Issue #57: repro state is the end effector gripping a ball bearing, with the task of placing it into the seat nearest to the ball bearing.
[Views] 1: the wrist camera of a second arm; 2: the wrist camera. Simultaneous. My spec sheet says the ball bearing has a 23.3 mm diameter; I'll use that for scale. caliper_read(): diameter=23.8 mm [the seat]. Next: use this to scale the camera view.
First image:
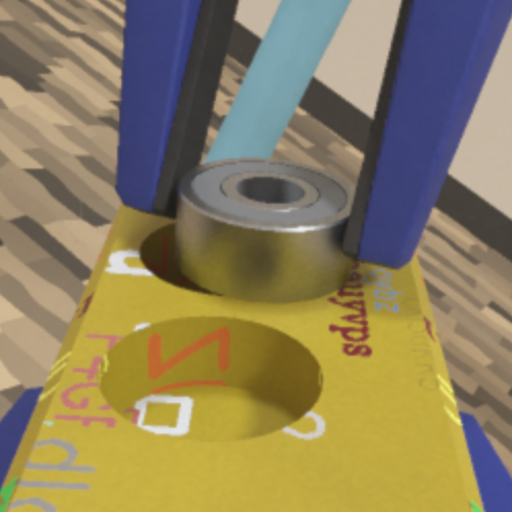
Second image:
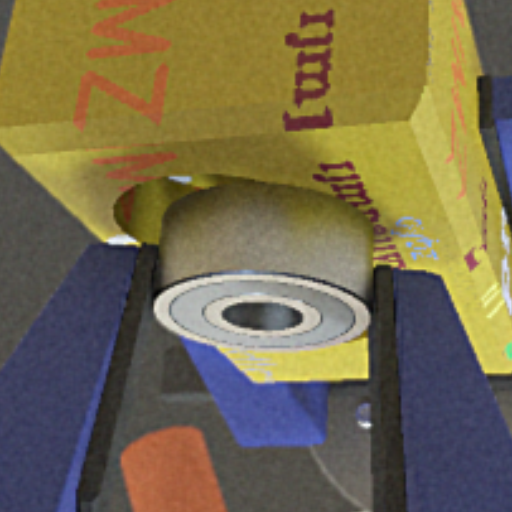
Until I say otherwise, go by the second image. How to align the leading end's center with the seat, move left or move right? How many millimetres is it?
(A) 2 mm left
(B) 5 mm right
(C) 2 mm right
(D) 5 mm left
D
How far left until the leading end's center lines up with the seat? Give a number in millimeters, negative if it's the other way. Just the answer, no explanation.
5
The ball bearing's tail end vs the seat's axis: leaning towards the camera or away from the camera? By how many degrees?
1° towards
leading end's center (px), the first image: (264, 259)
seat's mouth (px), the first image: (229, 253)
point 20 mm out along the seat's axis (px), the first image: (235, 106)
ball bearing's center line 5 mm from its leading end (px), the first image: (267, 225)
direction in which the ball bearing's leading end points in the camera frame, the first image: [-0.12, 0.85, 0.51]
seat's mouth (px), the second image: (222, 224)
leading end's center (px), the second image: (268, 231)
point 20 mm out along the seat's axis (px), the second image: (203, 403)
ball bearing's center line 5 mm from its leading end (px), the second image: (265, 273)
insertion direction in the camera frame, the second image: [0.04, -0.88, 0.47]
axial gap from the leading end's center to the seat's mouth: 0 mm
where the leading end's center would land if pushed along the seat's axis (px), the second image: (268, 228)
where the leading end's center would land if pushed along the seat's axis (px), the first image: (264, 262)
